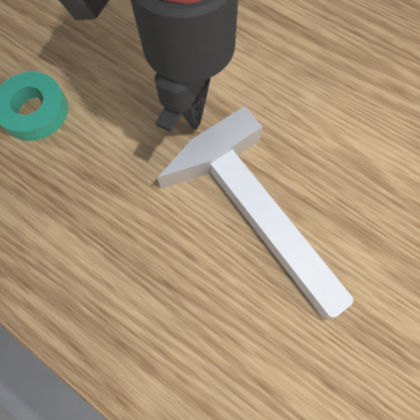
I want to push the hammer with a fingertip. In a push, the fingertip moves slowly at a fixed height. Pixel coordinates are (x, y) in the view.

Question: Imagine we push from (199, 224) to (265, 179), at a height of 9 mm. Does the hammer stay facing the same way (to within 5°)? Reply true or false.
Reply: false
